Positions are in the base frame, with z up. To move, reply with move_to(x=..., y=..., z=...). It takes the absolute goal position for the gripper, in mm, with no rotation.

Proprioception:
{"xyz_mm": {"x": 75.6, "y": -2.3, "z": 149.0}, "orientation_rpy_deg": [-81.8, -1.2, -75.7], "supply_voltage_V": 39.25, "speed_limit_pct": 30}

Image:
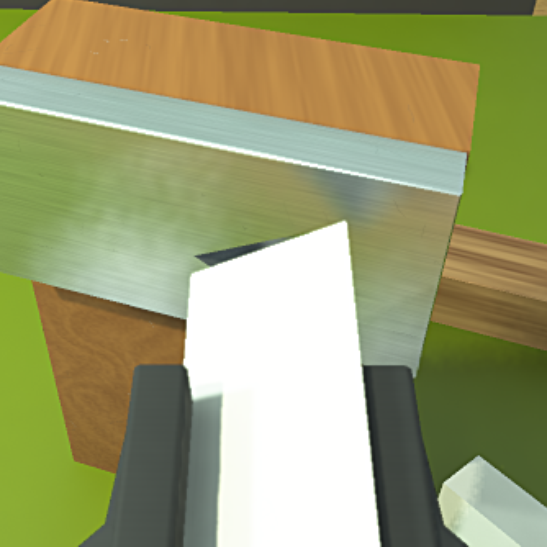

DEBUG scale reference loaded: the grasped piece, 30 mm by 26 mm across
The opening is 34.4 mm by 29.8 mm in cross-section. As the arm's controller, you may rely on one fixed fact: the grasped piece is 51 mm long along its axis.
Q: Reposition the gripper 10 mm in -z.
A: move_to(x=75.6, y=-2.3, z=139.0)
